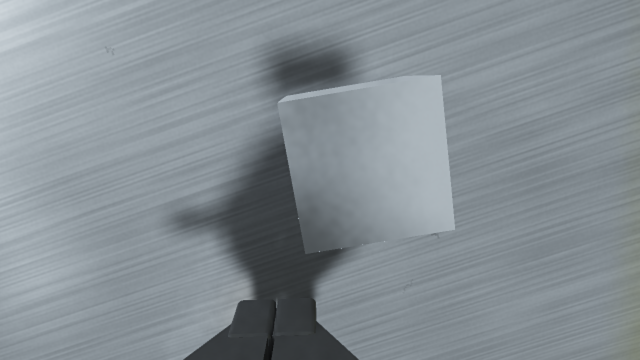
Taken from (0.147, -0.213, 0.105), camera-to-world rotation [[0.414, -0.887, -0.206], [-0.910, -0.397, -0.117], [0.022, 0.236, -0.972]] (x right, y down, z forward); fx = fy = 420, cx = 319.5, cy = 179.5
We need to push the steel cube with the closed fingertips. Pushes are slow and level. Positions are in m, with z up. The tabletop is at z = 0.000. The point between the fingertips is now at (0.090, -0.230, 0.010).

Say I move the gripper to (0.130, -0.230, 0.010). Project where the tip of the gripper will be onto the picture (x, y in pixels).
(343, 180)

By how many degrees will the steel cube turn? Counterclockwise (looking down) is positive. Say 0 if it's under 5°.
-8
